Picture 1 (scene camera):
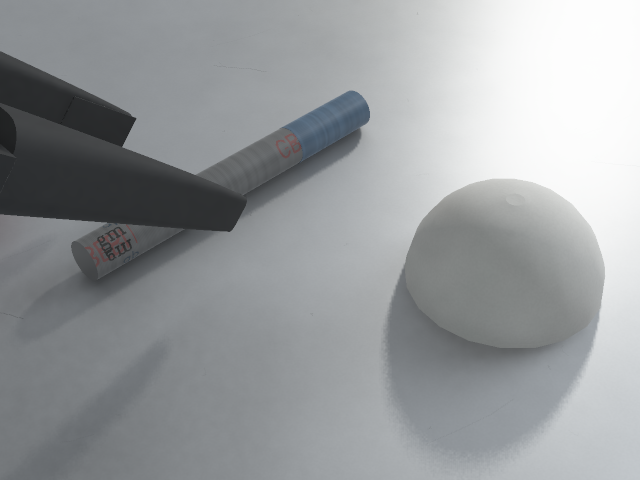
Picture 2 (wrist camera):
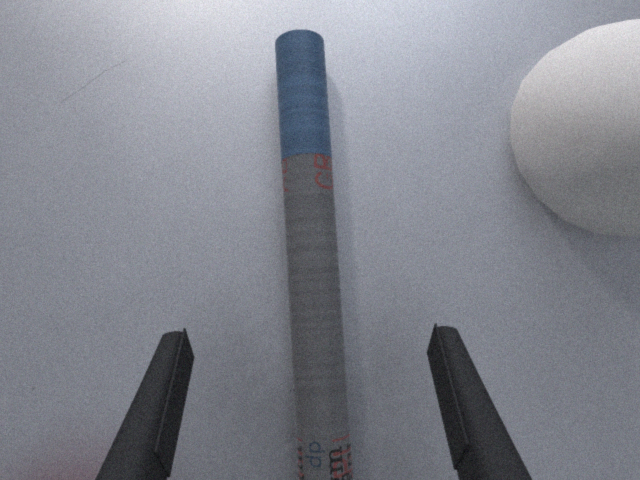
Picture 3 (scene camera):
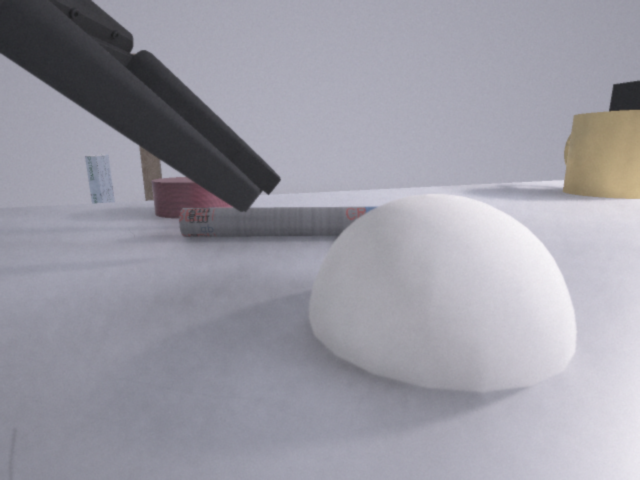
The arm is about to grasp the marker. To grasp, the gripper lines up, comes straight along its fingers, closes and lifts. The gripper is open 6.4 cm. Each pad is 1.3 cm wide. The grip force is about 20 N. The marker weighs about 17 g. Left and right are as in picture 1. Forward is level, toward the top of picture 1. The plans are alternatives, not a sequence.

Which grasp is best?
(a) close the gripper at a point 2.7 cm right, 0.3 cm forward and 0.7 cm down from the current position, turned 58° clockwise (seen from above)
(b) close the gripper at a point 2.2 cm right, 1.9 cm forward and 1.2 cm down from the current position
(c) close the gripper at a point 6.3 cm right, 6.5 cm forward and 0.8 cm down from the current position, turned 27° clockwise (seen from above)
(b)
